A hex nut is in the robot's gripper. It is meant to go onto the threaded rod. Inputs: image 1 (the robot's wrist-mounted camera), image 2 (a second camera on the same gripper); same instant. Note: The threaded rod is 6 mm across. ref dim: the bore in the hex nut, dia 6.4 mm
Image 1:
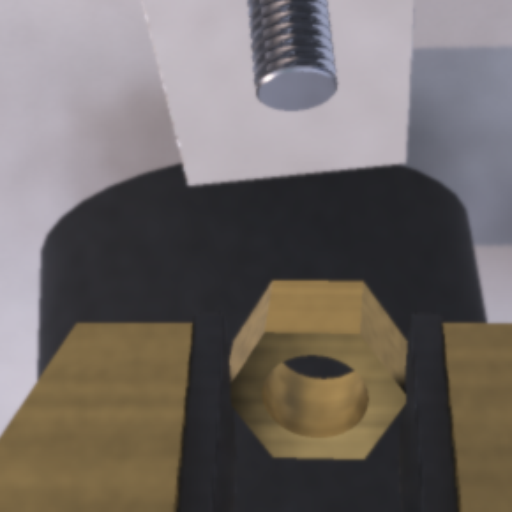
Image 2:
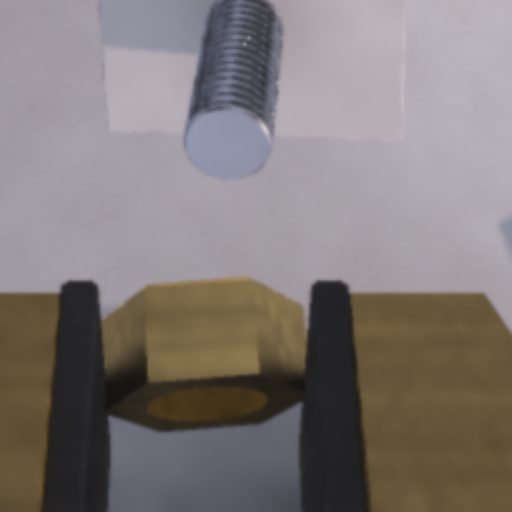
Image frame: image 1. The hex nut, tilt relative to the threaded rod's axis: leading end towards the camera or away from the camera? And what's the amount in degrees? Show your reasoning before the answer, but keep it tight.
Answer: If it were straight, the hex nut would be seen about 70° from end-on
It's seen about 40° from end-on
Its back end leans 70 - 40 = 30° towards the camera, so its leading end points away from the camera
Answer: away, 30°
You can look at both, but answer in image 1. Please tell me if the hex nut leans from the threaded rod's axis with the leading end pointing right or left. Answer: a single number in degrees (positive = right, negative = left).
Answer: 8
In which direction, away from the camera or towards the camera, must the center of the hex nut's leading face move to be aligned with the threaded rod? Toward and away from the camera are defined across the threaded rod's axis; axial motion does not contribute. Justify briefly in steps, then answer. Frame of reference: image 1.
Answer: Image 1: leading end at (321, 339), threaded rod at (296, 91)
Image 2: leading end at (200, 308), threaded rod at (227, 144)
Let g be the gap along the axis, d the offset away from image 1's camera, and s the offset to the right in image 1
s ≈ -0.1 mm
In image 1 it looks 15.7 mm out along the axis: 0.86 g + 0.51 d = 15.7
In image 2 it looks 8.9 mm out along the axis: 0.58 g - 0.8 d + 0.12 s = 8.9
Solving: g = 17.4 mm, d = 1.5 mm
Answer: towards
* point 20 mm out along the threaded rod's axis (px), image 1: (326, 373)
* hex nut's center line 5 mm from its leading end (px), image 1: (315, 396)
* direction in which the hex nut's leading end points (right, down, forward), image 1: [0.07, -0.41, 0.91]
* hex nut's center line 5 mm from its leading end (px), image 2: (207, 402)
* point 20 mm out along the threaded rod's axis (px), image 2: (195, 364)
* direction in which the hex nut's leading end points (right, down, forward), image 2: [-0.07, -0.83, 0.56]
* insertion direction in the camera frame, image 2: [0.10, -0.44, 0.89]
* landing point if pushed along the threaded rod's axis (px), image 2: (227, 125)
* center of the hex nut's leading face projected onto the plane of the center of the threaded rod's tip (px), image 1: (296, 102)
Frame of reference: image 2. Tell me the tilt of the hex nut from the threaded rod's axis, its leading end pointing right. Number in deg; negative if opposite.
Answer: -12
